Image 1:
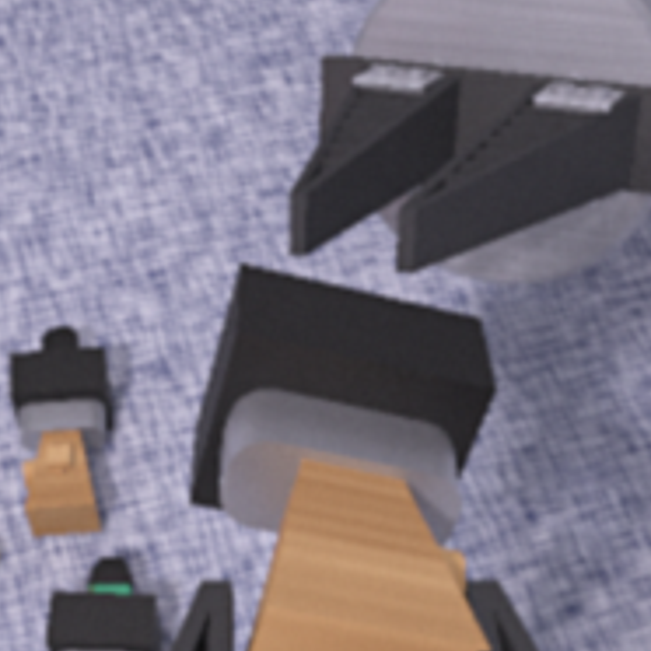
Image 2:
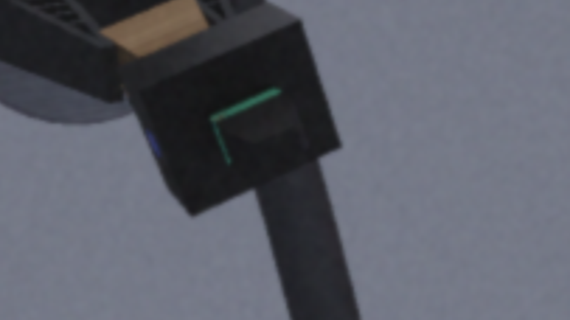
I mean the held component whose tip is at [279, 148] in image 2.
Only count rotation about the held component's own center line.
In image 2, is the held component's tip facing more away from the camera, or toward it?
Toward

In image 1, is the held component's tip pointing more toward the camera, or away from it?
Away

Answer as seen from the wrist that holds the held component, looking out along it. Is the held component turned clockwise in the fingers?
Yes
